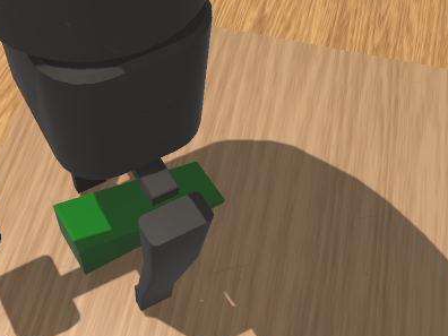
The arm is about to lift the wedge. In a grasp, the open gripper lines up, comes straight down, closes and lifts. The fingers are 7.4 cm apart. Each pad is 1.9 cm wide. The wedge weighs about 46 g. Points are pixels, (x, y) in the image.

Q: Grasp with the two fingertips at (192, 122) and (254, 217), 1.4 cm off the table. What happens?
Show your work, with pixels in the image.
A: Way in: clear.
Between the pads: nothing. They close 1.0 cm short of it.
Answer: The fingers miss it, and close on air.
